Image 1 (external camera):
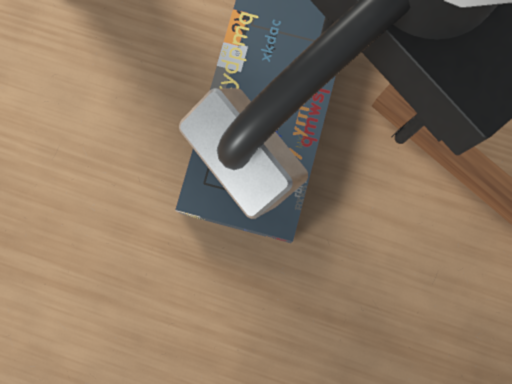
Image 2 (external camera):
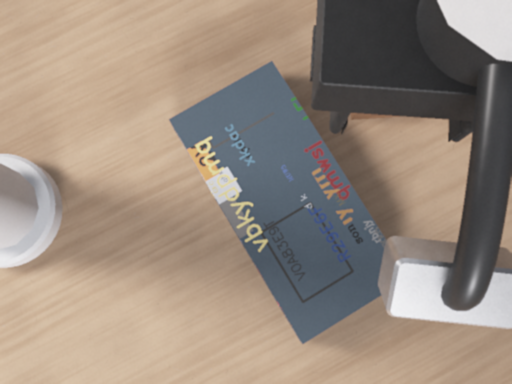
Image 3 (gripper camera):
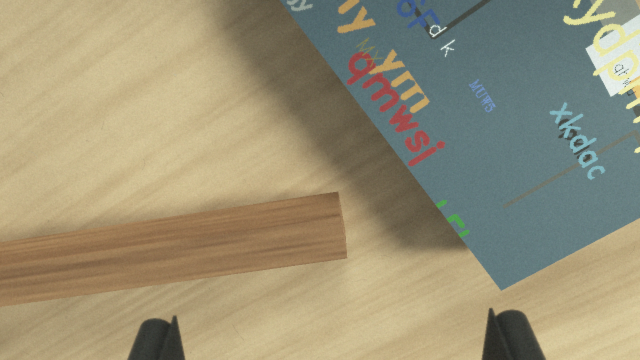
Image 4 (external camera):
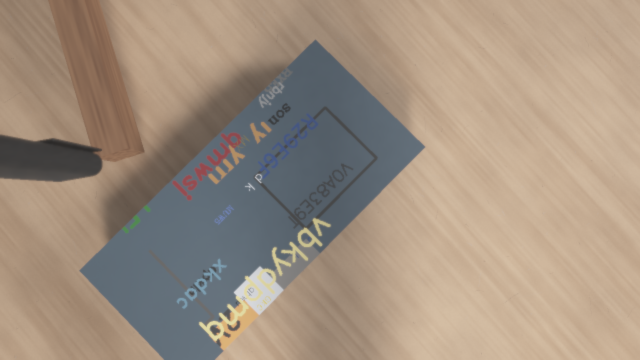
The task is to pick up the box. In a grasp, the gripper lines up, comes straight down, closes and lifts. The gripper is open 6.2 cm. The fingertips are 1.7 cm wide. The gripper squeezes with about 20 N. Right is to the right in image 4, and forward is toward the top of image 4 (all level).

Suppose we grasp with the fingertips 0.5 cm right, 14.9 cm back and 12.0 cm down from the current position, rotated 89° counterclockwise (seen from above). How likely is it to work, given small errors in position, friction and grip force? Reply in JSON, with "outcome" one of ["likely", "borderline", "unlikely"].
{"outcome": "unlikely"}
